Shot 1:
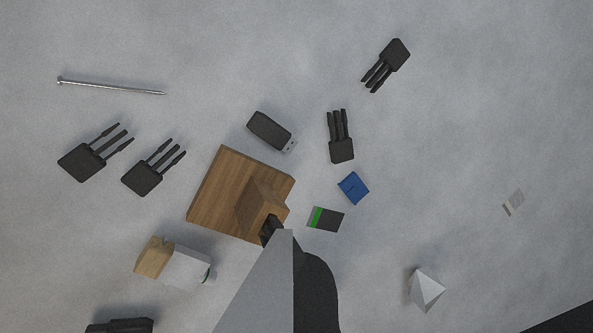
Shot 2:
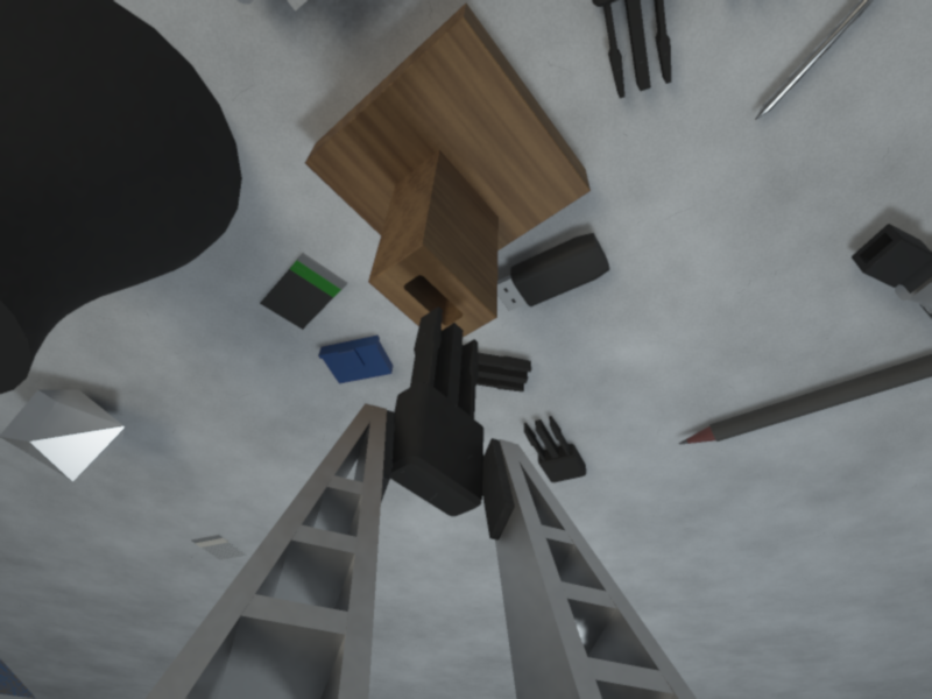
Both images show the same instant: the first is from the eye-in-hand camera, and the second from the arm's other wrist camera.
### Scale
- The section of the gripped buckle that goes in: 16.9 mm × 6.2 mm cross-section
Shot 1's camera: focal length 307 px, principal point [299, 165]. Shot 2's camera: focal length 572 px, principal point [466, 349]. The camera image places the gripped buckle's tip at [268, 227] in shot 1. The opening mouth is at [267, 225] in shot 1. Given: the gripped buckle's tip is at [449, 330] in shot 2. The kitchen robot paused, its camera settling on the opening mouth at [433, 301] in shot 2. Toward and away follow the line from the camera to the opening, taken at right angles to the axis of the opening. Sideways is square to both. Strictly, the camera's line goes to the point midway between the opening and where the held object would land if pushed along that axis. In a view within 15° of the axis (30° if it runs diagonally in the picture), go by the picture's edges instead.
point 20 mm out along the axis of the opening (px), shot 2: [426, 353]
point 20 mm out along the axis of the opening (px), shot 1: [275, 241]
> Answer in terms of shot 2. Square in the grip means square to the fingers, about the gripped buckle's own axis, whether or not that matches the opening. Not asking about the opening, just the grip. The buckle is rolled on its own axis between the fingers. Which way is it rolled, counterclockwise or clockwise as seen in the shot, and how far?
Clockwise, 29°
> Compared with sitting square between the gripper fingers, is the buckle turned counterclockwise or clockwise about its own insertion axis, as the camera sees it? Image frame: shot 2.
Clockwise
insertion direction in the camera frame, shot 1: [-0.32, -0.28, 0.91]
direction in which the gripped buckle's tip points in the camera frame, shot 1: [-0.32, -0.28, 0.91]
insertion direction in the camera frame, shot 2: [0.05, -0.69, 0.72]
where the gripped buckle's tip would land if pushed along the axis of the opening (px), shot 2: [452, 302]
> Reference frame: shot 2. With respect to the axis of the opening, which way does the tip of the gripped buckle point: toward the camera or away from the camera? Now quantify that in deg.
0°
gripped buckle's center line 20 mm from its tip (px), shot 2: [443, 389]
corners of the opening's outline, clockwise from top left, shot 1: [269, 212], [278, 216], [265, 238], [256, 235]
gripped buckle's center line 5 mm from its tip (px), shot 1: [270, 231]
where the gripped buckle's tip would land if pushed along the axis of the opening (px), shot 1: [264, 219]
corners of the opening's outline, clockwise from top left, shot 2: [401, 286], [420, 273], [464, 315], [445, 326]
